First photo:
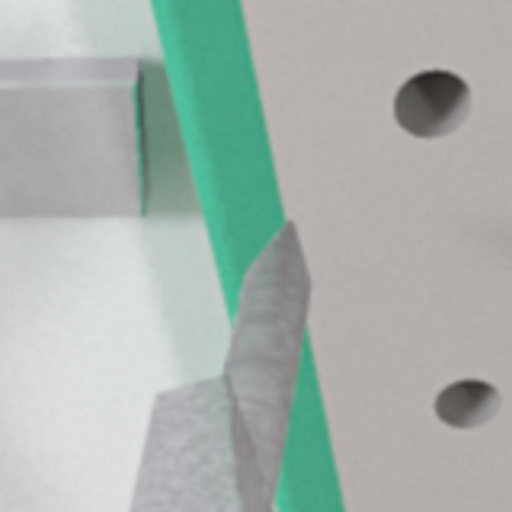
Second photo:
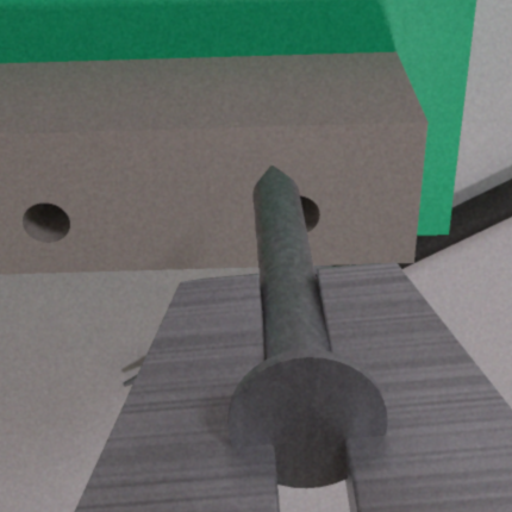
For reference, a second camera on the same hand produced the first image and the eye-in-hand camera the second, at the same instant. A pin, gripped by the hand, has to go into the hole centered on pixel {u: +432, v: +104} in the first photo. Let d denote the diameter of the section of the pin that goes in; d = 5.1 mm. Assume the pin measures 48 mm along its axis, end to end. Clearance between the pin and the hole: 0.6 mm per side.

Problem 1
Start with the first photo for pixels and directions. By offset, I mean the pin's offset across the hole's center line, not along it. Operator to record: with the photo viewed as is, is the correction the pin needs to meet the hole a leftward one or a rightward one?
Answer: Rightward
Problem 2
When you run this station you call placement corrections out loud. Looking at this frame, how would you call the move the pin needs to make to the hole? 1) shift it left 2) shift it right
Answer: 2
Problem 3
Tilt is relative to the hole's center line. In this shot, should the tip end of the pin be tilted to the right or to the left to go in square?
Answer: It should be tilted to the left.
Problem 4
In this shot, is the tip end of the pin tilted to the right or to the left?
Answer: It's tilted to the right.
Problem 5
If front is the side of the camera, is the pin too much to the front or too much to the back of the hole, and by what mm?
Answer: Too much to the back, 4.2 mm.
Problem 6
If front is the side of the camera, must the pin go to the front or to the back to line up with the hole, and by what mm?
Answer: To the front, 4.2 mm.
